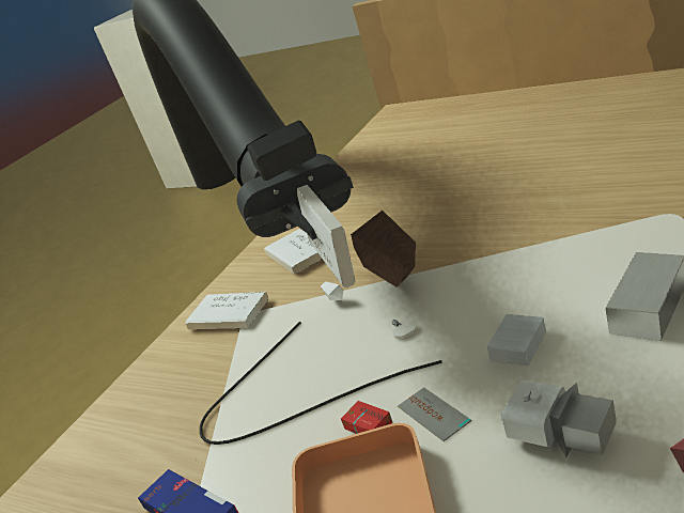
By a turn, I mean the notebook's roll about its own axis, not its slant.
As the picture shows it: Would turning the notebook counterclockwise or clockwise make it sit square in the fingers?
counterclockwise

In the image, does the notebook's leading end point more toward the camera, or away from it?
toward

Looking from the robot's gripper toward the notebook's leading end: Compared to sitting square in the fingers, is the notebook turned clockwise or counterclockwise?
counterclockwise

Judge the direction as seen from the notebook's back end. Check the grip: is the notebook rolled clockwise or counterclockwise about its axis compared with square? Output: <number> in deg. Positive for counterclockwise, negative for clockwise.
4

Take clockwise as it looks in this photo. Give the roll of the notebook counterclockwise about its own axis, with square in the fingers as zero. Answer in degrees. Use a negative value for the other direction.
-4
